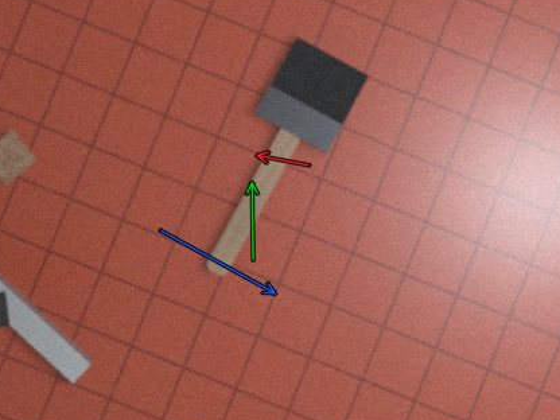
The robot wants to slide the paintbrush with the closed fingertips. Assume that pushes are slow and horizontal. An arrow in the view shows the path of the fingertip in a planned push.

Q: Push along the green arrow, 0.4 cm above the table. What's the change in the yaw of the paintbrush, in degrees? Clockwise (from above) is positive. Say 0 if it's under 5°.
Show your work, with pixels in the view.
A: The push goes from (253, 260) to (252, 182).
In the view, it goes mostly up.
The center of mass is at (290, 133).
The push's line passes left of the center of mass.
Pushing up, left of the center of mass, turns it clockwise.
Answer: 17
